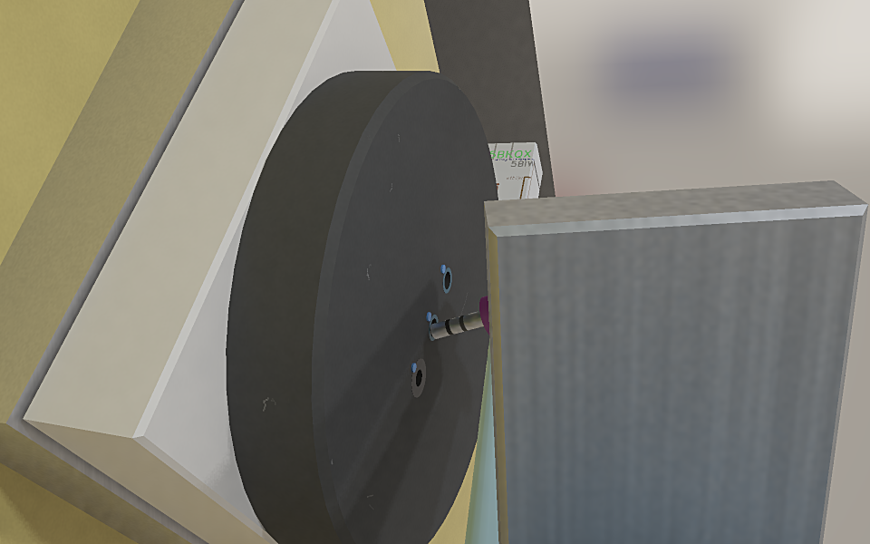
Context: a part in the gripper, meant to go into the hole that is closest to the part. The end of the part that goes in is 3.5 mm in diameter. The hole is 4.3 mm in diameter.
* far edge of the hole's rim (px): [436, 328]
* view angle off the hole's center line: 70°
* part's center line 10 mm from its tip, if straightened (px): [474, 336]
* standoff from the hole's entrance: 0.6 mm
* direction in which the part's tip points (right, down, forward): [-0.88, 0.27, 0.40]
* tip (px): [432, 332]
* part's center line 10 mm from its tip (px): [472, 321]

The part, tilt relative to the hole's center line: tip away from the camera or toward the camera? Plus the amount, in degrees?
away, 6°

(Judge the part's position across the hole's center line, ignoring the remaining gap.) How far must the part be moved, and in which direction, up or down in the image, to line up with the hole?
1.0 mm up
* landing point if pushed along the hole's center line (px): [429, 331]

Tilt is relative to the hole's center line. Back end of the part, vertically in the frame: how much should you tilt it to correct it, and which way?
19°, down

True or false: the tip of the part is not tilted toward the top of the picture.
True
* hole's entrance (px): [433, 327]
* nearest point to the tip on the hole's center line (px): [435, 327]

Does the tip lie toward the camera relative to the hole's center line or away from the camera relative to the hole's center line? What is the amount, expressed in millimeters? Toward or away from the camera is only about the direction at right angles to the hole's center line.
toward, 2.1 mm
